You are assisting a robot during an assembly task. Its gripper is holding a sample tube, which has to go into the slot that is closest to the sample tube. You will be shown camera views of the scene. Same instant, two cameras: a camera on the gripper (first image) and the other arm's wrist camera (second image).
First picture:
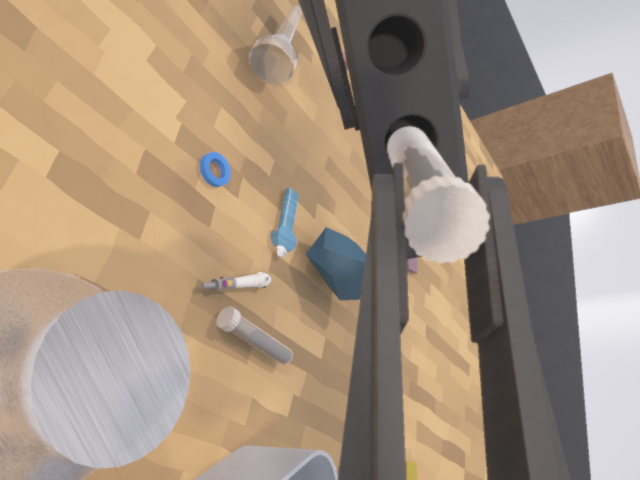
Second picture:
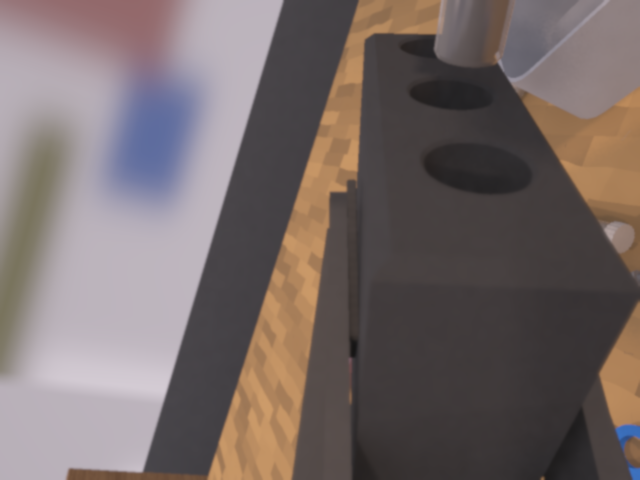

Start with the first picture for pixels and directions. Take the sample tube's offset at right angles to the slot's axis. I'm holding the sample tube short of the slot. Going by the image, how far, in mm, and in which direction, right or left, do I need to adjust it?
1.8 mm, right

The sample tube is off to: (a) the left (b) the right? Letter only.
a

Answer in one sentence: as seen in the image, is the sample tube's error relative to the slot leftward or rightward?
Its error is leftward.
